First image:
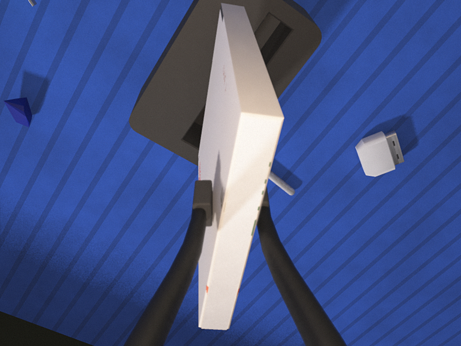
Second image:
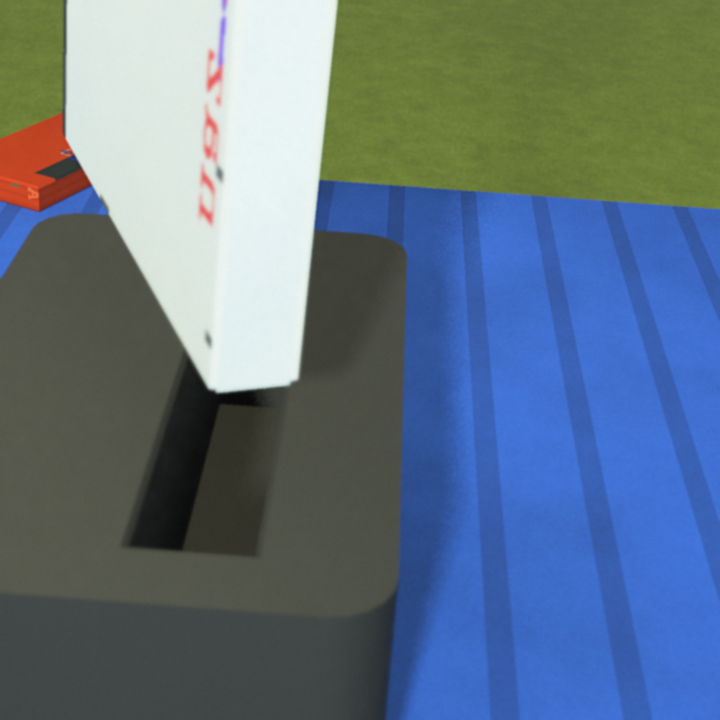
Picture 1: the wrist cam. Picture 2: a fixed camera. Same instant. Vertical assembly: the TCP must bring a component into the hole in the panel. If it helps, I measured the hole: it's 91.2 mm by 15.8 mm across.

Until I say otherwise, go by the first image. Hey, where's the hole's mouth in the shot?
(233, 88)
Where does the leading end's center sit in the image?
(218, 87)
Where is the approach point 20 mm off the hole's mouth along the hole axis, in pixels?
(234, 102)
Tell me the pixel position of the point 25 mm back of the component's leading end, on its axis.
(220, 107)
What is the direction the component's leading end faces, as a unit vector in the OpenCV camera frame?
[-0.06, -0.56, 0.83]
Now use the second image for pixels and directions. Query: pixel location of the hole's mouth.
(235, 369)
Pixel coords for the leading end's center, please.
(161, 240)
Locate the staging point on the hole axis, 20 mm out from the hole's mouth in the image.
(238, 249)
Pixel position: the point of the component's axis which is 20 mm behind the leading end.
(167, 109)
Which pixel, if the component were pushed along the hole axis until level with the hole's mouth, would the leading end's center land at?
(162, 356)
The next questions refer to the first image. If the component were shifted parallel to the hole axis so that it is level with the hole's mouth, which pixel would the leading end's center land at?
(219, 75)
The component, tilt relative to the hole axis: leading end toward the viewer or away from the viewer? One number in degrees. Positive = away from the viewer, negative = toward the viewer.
-2
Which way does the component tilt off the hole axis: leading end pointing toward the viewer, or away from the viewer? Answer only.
toward
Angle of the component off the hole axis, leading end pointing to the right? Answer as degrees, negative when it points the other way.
-2
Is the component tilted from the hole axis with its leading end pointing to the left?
yes
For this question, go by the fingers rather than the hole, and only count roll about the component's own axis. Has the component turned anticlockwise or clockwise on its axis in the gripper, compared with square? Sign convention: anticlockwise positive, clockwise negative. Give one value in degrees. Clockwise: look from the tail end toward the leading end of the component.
-11
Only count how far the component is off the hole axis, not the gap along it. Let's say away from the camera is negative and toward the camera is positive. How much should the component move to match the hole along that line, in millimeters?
-8.5 mm
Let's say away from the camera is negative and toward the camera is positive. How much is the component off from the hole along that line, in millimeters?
+8.5 mm
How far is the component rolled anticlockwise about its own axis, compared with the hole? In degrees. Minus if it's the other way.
24
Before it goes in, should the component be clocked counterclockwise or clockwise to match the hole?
clockwise
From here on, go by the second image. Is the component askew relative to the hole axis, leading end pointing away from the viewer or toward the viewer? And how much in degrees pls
0°
